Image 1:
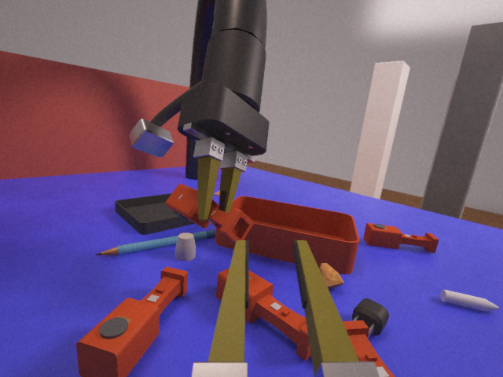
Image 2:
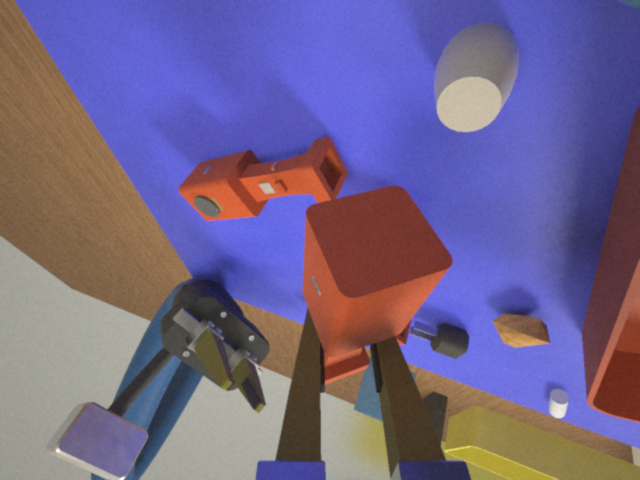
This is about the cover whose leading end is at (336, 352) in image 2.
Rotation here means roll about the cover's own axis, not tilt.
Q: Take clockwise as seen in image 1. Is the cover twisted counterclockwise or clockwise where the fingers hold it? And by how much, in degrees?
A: clockwise, 19.8°
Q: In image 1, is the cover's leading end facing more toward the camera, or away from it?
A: toward
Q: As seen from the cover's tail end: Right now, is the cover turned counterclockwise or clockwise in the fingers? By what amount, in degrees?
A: counterclockwise, 19.8°
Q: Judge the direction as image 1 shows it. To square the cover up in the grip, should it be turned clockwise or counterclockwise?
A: counterclockwise
